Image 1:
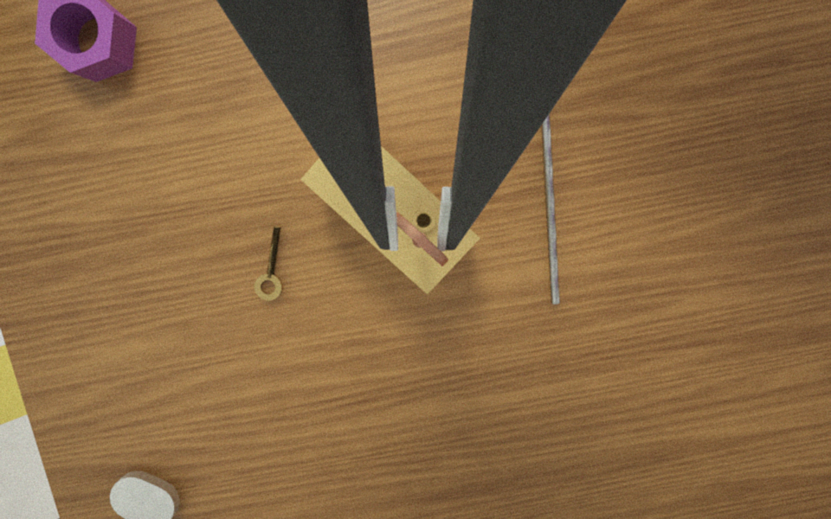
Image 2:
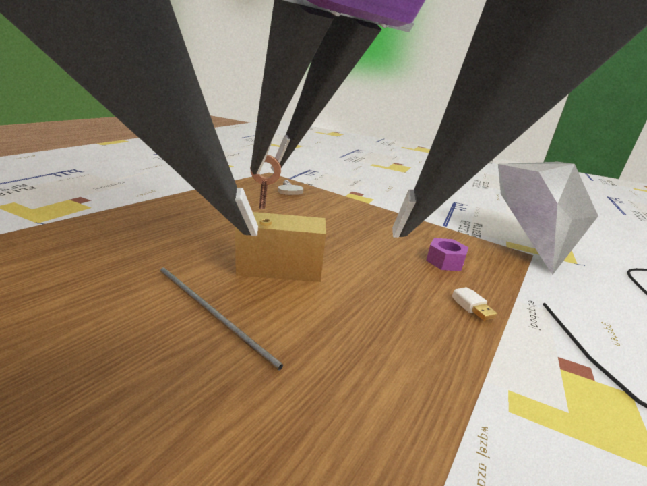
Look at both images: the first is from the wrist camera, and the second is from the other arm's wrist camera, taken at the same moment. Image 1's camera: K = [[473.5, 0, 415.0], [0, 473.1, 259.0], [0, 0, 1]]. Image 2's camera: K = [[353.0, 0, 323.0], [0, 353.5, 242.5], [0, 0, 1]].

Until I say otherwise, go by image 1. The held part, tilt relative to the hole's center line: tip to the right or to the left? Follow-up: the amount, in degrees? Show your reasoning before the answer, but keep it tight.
Tip at (419, 241)
30 mm back along its center line: (419, 239)
If it were straight, that would be at (419, 249)
The difference has a component of 0.3 px to the left
At about 3.21 px/mm, that's 0.3 / 3.21 = 0.1 mm
Its back end leans asin(0.1 / 30) = 0° that way
=> 0 degrees

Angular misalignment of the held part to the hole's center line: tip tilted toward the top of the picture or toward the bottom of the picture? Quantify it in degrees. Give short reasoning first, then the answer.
Tip at (419, 241)
30 mm back along its center line: (419, 239)
If it were straight, that would be at (419, 249)
The difference has a component of 10.2 px toward the top of the picture
At about 3.19 px/mm, that's 10.2 / 3.19 = 3.2 mm
Its back end leans asin(3.2 / 30) = 6° that way, so its tip points toward the bottom of the picture
=> 6 degrees down

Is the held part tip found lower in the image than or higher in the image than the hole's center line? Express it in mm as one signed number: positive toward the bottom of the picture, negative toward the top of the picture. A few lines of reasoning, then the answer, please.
Tip at (419, 241), hole at (423, 220)
Gap along the axis ≈ 7.3 mm
Pushed straight in, it lands at (419, 239)
Its miss has a component of 18.9 px toward the bottom of the picture
Scale that way ≈ 2.57 px/mm
Offset = 18.9 / 2.57 = 7.4 mm
=> 7.4
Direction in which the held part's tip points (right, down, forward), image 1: [0.01, -0.02, 1.00]
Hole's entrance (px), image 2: (265, 220)
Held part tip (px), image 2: (262, 208)
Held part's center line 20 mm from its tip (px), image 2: (264, 183)
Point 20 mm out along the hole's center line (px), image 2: (266, 195)
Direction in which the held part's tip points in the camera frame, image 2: [-0.17, 0.85, 0.50]
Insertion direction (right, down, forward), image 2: [-0.10, 0.89, 0.44]
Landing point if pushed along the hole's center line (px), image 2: (262, 216)
